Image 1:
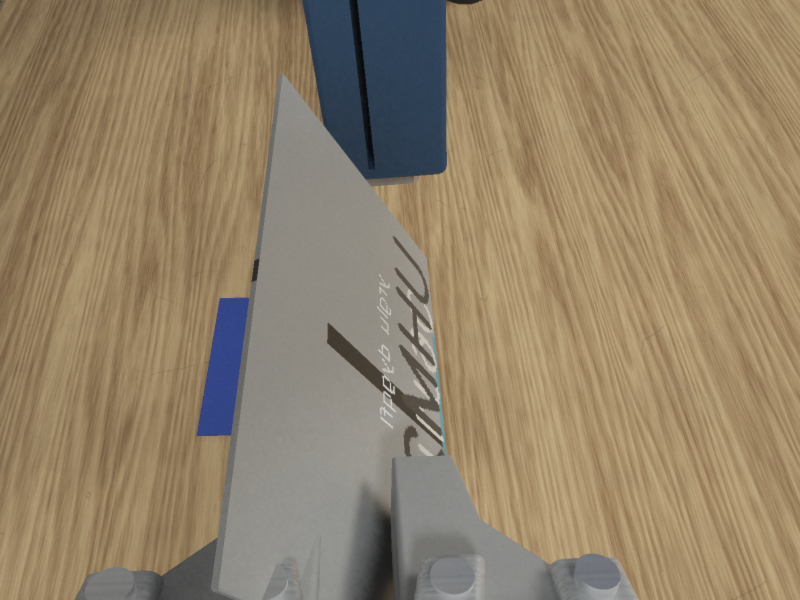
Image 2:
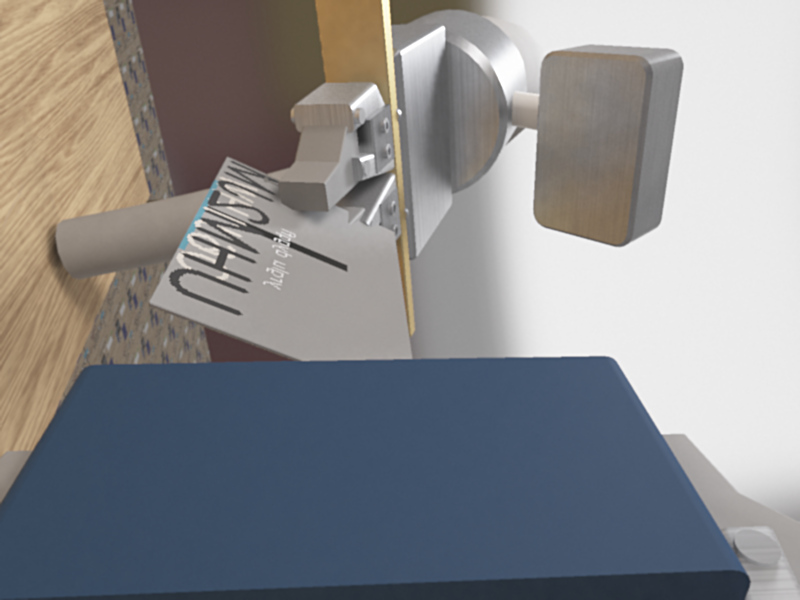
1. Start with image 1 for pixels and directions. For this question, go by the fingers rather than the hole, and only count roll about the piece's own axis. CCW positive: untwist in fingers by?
-32°
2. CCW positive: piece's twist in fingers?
+32°
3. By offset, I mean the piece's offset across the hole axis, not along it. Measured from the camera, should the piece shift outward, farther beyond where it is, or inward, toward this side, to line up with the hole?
Inward
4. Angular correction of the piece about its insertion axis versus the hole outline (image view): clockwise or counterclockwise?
clockwise
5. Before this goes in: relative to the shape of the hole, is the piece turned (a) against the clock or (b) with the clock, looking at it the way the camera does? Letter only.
a
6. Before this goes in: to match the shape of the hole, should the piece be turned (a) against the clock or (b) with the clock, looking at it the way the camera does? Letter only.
b
